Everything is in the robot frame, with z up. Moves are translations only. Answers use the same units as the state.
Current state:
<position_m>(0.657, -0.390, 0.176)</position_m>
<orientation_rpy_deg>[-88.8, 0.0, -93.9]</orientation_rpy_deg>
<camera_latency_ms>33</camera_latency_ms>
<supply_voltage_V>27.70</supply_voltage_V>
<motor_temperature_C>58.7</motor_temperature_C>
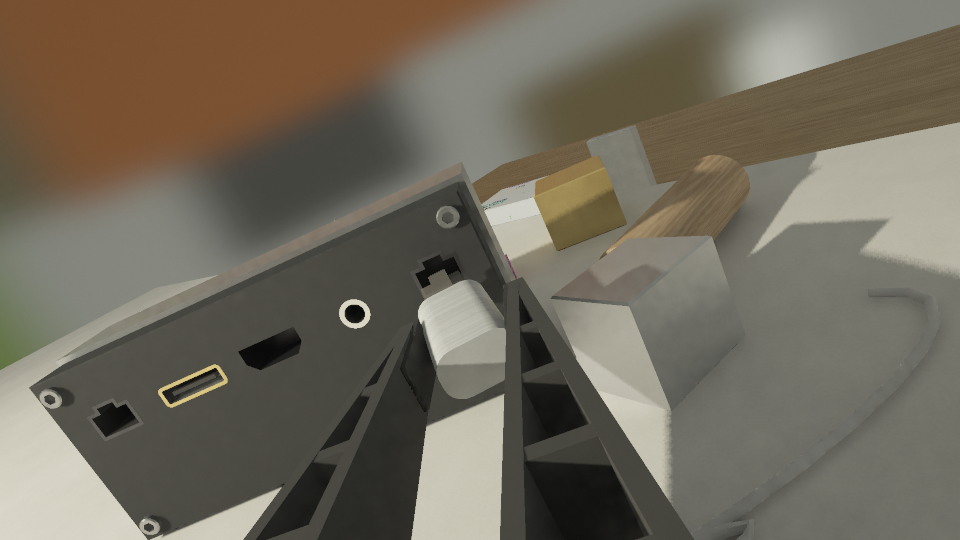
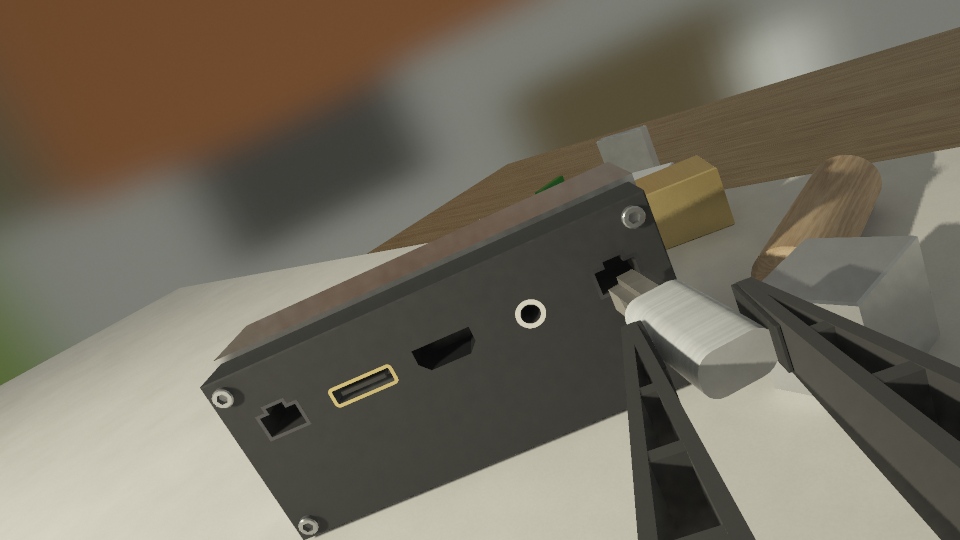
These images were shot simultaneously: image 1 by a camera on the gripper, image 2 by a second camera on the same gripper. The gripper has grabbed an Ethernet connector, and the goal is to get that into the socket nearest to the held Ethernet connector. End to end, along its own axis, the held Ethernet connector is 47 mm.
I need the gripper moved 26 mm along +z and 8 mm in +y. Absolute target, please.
(0.657, -0.382, 0.202)
